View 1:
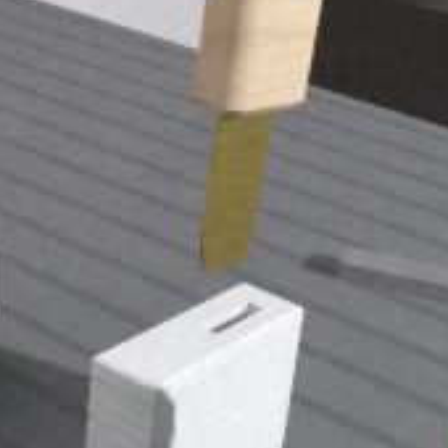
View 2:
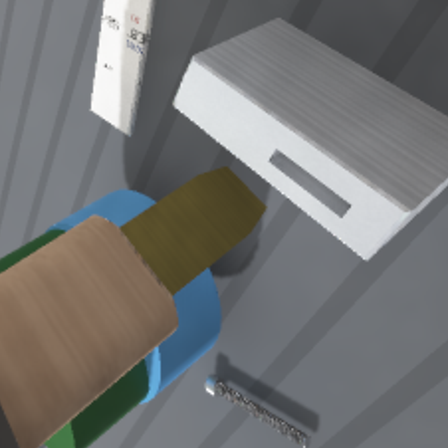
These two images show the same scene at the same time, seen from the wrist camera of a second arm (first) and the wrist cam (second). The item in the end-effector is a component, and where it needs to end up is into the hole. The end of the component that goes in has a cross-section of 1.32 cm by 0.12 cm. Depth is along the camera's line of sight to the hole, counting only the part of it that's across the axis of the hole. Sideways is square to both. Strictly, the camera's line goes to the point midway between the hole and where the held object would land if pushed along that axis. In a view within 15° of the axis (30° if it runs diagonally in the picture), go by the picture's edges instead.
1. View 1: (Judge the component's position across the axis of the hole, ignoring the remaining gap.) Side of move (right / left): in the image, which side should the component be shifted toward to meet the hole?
Right
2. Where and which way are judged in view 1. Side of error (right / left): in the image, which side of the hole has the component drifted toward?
Left
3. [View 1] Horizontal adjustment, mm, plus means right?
3 mm
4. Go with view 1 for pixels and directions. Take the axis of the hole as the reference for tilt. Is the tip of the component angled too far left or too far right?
Too far left
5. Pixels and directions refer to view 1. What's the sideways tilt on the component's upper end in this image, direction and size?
Right, 2.0°
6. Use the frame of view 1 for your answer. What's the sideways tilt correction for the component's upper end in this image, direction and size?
Left, 2.0°
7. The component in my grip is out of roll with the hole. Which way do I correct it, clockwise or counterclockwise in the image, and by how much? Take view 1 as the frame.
Counterclockwise, by 11.5°.
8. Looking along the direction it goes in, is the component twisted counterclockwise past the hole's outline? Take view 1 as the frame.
No.
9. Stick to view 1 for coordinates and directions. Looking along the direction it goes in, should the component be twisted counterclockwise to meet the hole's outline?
Yes.
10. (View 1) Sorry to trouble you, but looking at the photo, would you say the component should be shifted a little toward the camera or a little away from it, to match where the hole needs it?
away
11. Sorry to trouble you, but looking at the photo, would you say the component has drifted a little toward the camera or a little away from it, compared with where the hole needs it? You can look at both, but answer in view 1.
toward
